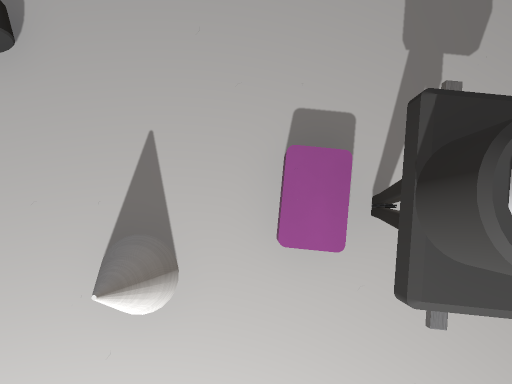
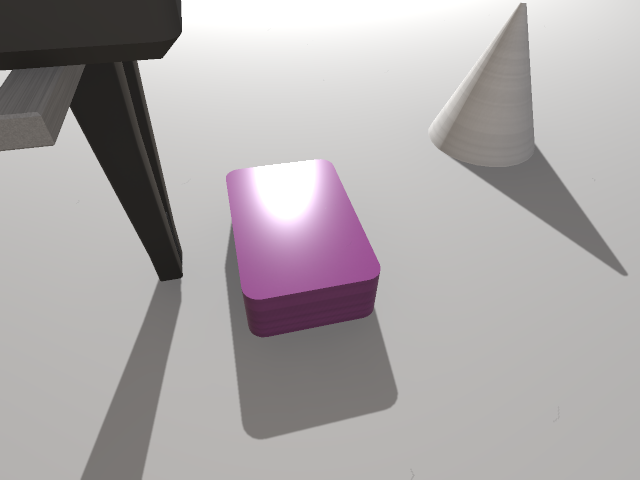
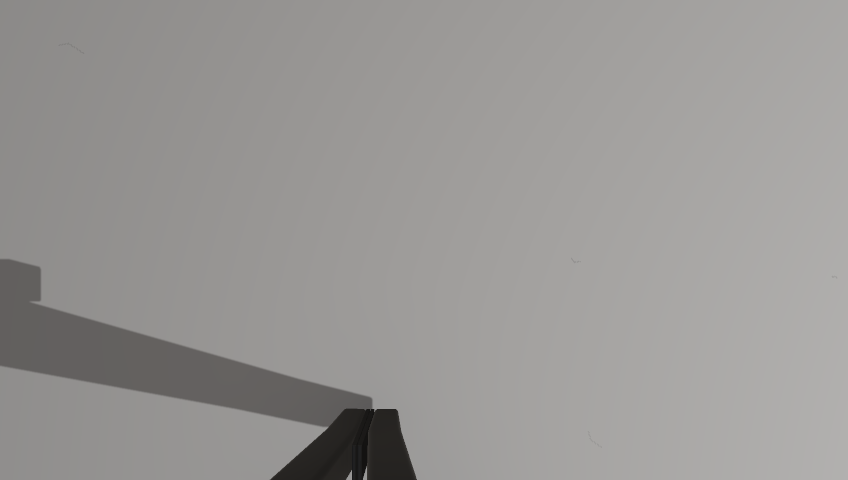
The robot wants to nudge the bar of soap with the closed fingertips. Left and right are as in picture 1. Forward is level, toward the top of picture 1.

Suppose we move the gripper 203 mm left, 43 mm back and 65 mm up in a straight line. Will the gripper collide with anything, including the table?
Yes
